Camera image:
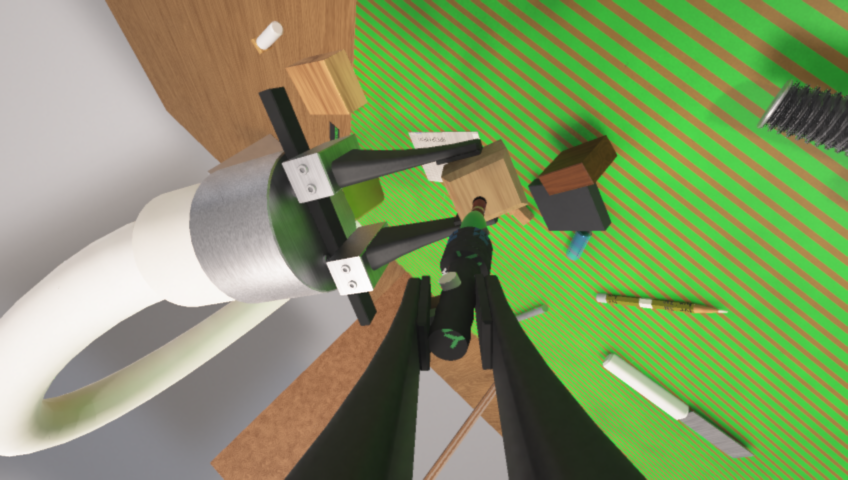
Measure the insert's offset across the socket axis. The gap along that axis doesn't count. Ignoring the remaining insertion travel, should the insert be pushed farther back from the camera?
Yes.

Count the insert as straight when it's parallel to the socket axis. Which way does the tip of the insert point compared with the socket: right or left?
Right
